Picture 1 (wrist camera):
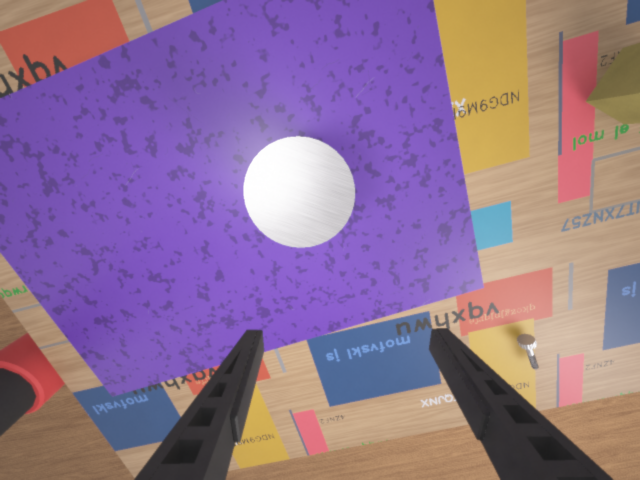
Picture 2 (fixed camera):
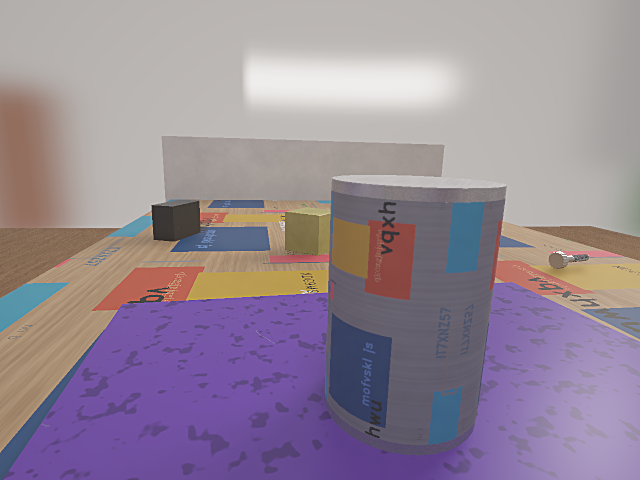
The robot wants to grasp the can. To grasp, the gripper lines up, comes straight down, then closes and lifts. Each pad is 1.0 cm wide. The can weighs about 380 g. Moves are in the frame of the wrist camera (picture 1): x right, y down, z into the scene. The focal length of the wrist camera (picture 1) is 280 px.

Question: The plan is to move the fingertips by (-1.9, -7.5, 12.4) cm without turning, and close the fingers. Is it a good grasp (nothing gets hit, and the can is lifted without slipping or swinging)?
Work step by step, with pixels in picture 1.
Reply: Open fingertips: (270, 194) and (347, 194)
Their height above the table: 6.6 cm
Way in: a finger hits the can at (258, 199).
Answer: No.

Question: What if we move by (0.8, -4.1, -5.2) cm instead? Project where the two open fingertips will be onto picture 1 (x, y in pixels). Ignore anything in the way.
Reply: (248, 224) and (574, 221)

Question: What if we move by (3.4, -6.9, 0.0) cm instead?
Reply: (352, 158) and (518, 157)

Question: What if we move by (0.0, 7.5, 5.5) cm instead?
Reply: (282, 436) and (392, 435)
